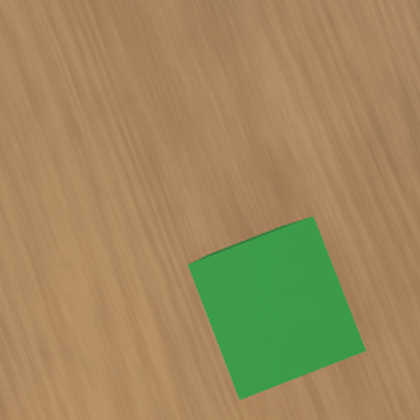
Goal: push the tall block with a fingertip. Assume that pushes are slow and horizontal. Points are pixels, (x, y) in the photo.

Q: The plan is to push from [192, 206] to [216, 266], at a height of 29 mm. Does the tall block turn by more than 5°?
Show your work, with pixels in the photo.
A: In the photo, it goes mostly down.
The center of mass is at [266, 289]. Projected to the push's height, it's at [263, 284].
The push's line passes left of the center of mass.
Pushing down, left of the center of mass, turns it counterclockwise.
Answer: Yes
